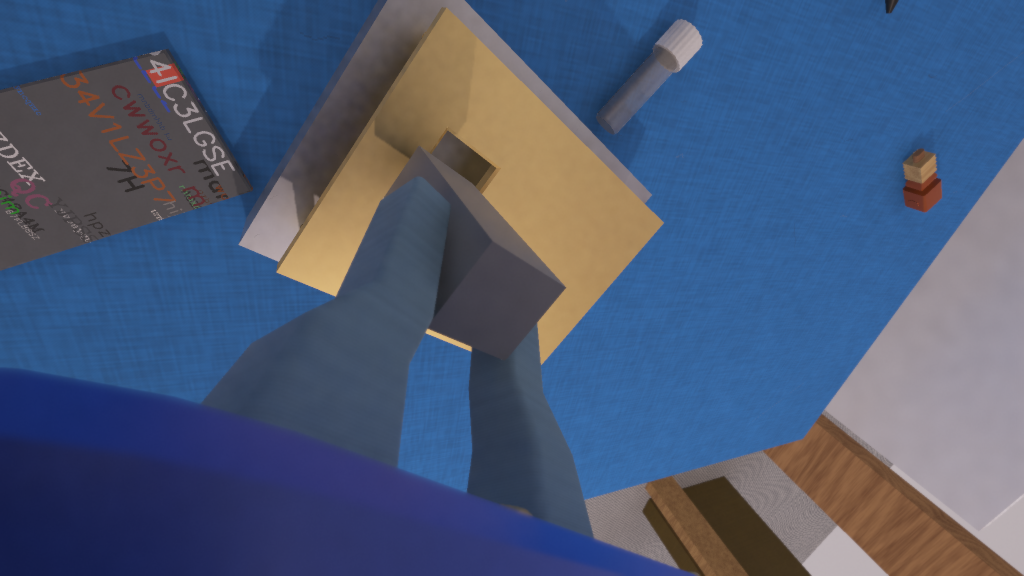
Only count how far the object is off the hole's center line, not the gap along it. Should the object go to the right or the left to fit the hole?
It should go to the right.

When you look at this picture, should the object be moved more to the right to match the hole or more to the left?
right

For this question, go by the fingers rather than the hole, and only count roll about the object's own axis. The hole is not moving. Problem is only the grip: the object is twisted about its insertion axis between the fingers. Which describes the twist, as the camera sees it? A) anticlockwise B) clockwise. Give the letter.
A

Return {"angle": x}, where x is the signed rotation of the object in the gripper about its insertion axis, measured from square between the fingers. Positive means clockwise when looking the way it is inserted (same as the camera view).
{"angle": -11}

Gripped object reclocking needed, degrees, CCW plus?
-11°
